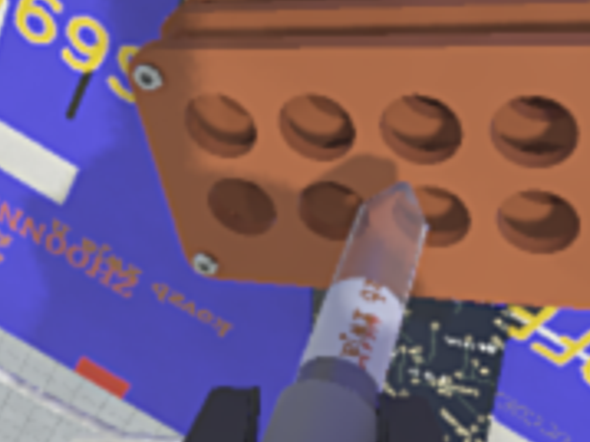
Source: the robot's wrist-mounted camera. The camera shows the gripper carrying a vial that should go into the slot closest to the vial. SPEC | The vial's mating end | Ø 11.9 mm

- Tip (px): (403, 187)
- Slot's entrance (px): (420, 130)
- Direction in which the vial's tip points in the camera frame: [0.28, -0.55, 0.79]
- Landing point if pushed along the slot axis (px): (418, 145)
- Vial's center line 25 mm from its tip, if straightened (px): (369, 281)
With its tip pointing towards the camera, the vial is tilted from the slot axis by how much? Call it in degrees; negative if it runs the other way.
-2.5
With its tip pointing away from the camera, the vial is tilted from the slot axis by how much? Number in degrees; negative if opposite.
2.5
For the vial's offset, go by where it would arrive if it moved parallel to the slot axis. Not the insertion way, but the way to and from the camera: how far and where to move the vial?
3.3 mm closer to the camera
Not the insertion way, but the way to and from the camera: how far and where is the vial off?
3.3 mm too far from the camera
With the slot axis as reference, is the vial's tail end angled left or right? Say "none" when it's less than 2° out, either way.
none
